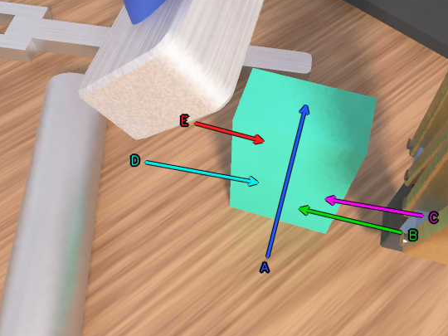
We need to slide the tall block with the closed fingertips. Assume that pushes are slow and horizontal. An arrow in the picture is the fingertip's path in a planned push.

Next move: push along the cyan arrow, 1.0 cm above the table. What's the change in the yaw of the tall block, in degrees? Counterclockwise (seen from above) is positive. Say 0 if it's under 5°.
0
